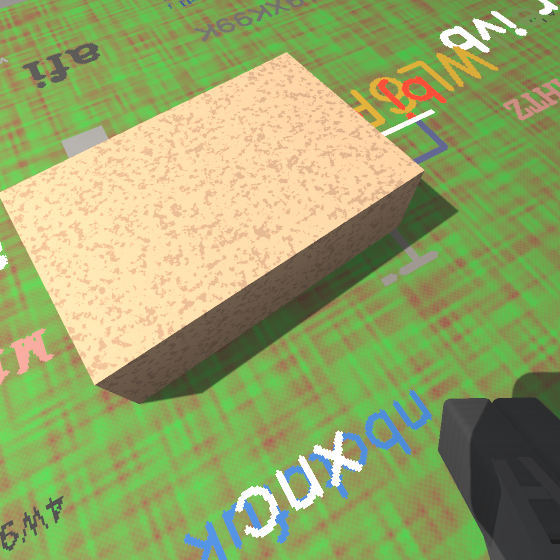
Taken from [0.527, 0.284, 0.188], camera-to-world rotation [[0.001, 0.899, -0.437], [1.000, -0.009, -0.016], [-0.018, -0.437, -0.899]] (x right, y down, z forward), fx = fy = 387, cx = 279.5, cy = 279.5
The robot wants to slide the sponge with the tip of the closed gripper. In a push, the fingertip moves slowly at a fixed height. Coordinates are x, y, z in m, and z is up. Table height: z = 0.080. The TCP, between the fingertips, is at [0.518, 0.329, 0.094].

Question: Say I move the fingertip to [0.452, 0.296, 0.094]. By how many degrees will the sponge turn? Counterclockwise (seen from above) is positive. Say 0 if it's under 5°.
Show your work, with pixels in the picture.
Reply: The push goes from [486, 425] to [325, 193].
In the picture, it goes mostly up.
The center of mass is at [219, 211].
The push's line passes right of the center of mass.
Pushing up, right of the center of mass, turns it counterclockwise.
Answer: 21
